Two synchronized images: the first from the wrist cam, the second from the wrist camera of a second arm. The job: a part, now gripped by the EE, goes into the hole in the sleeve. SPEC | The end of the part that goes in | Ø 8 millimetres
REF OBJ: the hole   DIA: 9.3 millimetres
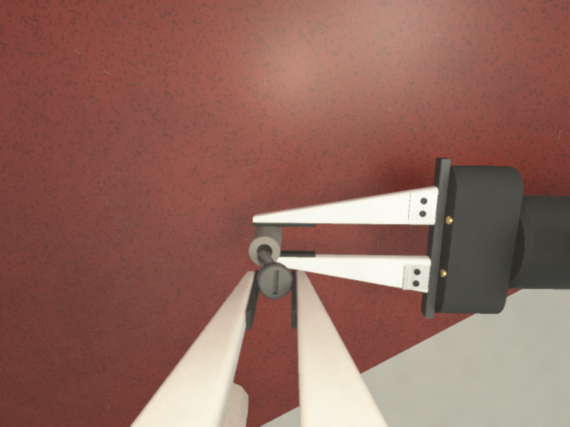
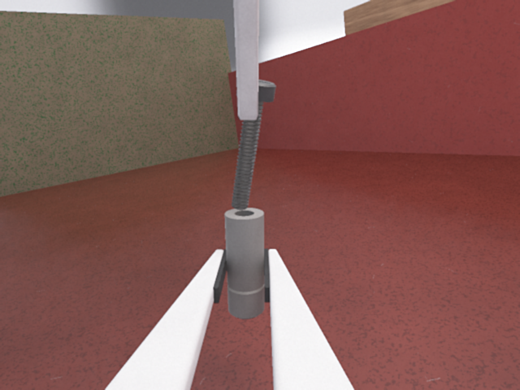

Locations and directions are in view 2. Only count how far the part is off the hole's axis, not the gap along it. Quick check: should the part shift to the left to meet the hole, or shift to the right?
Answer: It should shift to the right.
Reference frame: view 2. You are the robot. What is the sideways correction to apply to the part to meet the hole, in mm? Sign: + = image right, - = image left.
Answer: +2.2 mm
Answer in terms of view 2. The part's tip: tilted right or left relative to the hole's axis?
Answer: Left
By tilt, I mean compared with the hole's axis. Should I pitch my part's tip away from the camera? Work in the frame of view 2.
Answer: No.
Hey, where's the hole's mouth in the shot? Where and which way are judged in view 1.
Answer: x=264, y=251
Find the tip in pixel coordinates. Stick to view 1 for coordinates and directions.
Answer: x=263, y=257
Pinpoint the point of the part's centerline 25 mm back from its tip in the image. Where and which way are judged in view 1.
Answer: x=268, y=266
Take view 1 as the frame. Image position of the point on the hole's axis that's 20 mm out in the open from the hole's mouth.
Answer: x=261, y=264
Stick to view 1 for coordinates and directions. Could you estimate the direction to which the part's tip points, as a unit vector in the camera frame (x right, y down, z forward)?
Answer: [-0.17, -0.08, 0.98]
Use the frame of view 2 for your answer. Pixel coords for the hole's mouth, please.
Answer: x=244, y=213
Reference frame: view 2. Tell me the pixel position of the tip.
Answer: x=239, y=206
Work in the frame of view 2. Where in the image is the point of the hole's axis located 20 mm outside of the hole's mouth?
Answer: x=243, y=171
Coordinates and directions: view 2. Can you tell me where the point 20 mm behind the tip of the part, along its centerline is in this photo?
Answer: x=245, y=166
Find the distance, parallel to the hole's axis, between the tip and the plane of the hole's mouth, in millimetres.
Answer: 3.3 mm
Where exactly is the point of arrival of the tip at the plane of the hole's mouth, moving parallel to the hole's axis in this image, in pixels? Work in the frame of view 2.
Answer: x=239, y=213
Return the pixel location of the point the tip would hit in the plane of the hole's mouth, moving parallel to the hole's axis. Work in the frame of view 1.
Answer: x=264, y=255
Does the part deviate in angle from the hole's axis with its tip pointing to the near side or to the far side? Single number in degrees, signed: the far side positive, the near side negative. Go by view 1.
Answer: 11
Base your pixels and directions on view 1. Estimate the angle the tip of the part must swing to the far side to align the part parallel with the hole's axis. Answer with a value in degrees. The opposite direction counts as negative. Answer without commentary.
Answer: -11
